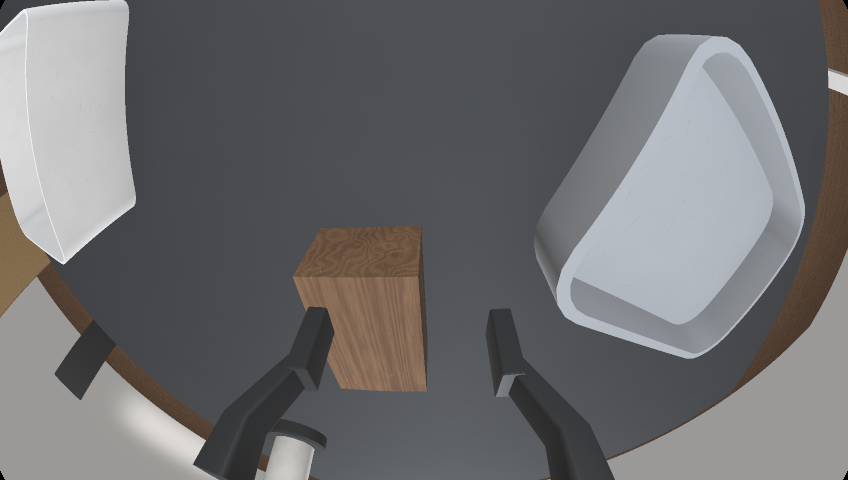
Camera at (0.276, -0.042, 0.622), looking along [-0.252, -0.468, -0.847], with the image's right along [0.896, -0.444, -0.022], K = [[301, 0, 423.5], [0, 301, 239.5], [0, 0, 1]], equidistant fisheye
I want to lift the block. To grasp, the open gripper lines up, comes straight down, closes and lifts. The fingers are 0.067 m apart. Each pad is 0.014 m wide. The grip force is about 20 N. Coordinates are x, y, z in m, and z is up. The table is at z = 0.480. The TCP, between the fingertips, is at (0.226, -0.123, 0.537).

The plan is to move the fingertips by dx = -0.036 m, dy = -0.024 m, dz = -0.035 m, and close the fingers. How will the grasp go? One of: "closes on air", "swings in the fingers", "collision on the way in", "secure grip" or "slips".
secure grip

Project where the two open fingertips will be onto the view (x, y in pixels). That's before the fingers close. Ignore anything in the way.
(324, 317) and (434, 320)

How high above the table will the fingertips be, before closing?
0.022 m

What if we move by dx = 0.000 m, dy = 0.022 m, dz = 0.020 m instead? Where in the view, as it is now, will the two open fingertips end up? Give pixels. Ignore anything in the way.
(282, 320) and (474, 326)

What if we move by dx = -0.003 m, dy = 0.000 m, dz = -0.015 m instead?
(334, 299) and (476, 300)
